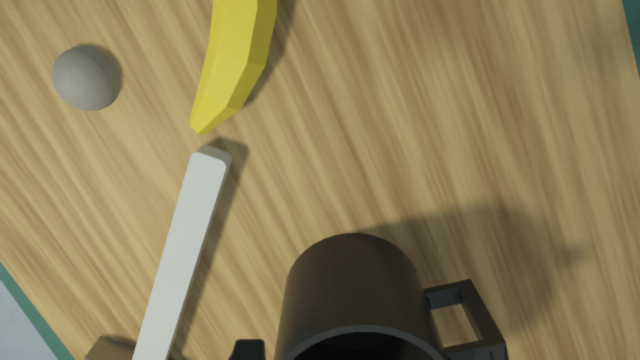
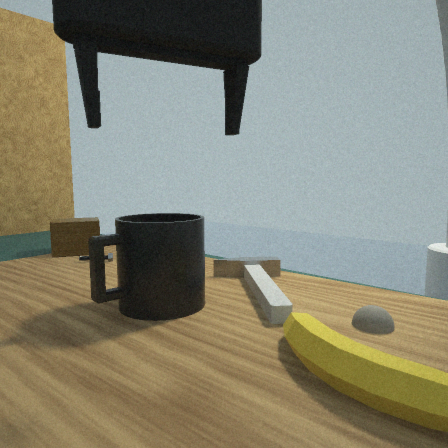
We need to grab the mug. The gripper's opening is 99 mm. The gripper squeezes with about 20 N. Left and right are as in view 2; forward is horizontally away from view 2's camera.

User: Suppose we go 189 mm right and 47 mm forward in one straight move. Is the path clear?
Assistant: Yes
